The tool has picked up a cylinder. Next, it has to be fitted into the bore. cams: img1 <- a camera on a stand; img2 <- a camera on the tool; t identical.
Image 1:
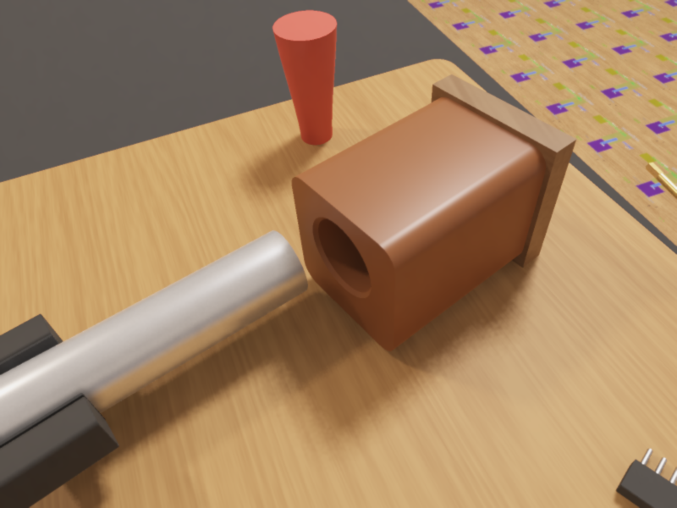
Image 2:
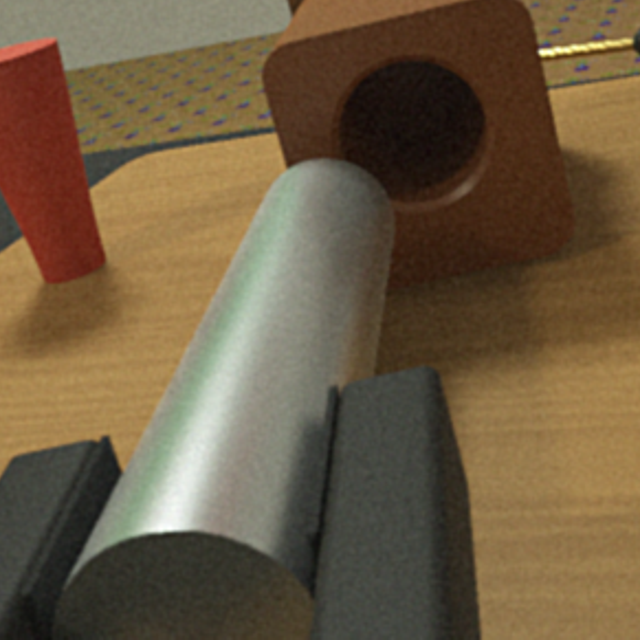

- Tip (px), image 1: (288, 261)
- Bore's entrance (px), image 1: (340, 258)
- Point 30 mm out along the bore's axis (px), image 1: (280, 297)
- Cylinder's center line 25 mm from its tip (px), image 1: (238, 289)
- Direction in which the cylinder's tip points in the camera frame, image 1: [0.80, -0.47, 0.37]
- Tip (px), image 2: (327, 222)
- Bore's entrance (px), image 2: (413, 135)
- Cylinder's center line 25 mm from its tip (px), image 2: (312, 269)
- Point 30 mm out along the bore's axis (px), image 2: (413, 177)
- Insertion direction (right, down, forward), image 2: [-0.01, -0.27, 0.96]
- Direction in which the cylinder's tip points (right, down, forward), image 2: [0.03, -0.27, 0.96]
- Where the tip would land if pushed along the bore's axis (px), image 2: (331, 203)
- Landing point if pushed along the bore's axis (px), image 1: (310, 247)
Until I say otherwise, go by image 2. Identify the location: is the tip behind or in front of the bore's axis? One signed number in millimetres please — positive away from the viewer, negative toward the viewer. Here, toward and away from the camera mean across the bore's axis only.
+19.0
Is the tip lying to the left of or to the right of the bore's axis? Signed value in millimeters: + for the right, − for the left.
-16.9
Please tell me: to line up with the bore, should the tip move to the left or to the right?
Right
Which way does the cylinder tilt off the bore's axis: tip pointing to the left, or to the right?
Right
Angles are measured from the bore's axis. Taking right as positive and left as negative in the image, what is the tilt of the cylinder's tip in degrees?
2.3°
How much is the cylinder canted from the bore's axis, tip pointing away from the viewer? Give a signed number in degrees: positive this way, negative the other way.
-0.6
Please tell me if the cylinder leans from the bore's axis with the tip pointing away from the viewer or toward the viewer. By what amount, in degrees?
0.6° toward
